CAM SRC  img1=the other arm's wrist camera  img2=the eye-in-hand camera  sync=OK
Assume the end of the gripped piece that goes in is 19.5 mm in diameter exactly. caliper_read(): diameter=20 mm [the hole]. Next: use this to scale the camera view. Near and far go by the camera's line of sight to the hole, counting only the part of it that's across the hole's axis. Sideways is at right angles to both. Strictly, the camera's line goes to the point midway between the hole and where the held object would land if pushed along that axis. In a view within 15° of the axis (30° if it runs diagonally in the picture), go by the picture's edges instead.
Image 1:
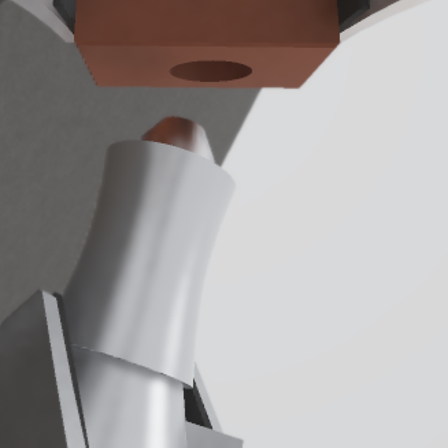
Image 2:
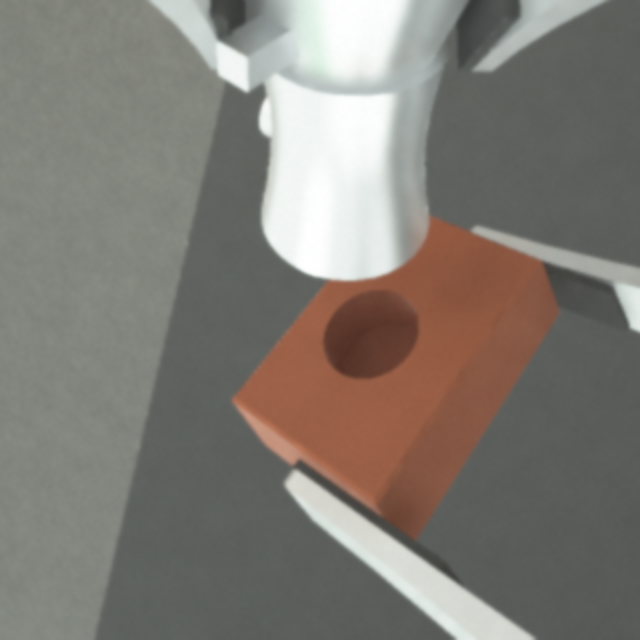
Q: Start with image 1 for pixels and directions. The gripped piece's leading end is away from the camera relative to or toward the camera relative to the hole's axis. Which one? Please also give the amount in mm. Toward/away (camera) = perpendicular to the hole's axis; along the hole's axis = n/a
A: away, 6.8 mm

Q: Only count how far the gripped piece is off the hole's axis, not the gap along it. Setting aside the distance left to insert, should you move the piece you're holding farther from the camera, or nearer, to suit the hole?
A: Nearer

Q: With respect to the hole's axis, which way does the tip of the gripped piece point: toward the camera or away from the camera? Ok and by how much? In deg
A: away, 16°

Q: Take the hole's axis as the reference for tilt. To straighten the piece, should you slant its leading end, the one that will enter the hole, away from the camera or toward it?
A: toward

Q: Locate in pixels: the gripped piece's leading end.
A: (182, 128)

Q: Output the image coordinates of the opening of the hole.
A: (210, 71)

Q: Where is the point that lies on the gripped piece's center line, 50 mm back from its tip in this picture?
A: (119, 347)

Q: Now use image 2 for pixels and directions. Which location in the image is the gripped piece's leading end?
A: (343, 255)

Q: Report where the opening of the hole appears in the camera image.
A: (370, 332)

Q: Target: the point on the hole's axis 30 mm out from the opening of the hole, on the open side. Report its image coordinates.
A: (316, 235)

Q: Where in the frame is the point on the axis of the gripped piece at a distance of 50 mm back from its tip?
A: (351, 50)

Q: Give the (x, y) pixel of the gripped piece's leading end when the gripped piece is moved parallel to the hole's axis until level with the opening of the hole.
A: (363, 293)

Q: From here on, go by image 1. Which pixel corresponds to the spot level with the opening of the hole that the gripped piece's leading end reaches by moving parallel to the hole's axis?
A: (182, 78)

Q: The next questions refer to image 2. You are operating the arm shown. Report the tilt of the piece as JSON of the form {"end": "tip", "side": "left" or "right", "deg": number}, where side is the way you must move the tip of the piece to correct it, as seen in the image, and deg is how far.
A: {"end": "tip", "side": "right", "deg": 20}

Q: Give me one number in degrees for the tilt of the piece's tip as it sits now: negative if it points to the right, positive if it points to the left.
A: +20°
